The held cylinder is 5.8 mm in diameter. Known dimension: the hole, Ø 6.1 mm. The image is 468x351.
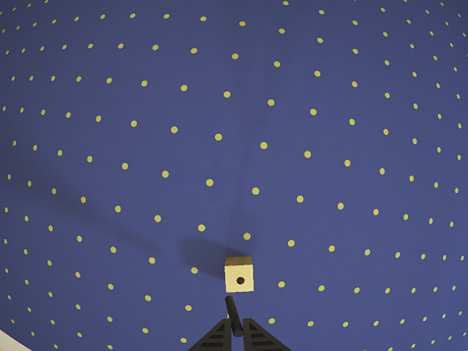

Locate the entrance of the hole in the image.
(240, 280)

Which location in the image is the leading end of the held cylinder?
(229, 298)

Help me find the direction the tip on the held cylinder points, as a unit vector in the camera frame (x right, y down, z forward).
[-0.13, 0.03, 0.99]

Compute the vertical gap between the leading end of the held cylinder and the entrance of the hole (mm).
13.6 mm

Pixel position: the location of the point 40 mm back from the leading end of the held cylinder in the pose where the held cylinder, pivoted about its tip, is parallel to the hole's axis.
(228, 329)

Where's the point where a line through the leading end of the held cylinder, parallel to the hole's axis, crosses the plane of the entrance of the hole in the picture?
(229, 291)

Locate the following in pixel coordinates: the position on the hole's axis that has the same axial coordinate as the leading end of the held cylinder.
(241, 288)

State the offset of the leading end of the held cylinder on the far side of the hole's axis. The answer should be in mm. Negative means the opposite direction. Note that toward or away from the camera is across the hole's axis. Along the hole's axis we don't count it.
8.2

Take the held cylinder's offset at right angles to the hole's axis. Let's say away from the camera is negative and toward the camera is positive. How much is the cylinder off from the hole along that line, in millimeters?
-8.2 mm

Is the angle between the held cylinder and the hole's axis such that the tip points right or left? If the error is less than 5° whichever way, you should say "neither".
Left

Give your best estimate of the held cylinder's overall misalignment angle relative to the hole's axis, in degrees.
7°
